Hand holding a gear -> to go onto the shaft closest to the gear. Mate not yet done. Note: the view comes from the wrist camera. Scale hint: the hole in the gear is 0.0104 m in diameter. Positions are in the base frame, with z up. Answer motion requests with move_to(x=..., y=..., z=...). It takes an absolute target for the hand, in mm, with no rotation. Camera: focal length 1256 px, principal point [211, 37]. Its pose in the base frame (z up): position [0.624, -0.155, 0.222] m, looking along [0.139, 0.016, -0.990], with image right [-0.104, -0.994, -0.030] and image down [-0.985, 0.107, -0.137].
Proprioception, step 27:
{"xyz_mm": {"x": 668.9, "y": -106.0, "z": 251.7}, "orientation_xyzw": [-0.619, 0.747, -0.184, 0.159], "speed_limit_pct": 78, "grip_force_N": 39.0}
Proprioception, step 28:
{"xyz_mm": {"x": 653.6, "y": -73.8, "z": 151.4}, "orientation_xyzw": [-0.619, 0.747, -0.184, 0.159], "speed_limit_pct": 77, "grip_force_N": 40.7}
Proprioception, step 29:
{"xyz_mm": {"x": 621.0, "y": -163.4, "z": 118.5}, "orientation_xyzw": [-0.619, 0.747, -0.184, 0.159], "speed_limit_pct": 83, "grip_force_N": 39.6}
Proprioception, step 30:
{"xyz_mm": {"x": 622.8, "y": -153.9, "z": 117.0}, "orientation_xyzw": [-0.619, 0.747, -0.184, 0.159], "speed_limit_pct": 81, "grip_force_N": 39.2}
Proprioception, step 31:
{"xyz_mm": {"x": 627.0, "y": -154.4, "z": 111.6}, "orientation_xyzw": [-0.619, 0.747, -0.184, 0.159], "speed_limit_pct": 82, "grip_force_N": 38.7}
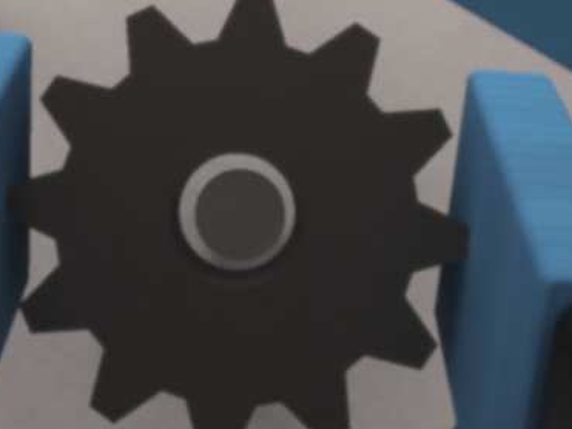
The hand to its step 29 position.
move_to(x=621.0, y=-163.4, z=118.5)

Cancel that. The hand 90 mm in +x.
move_to(x=717.0, y=-154.4, z=111.6)
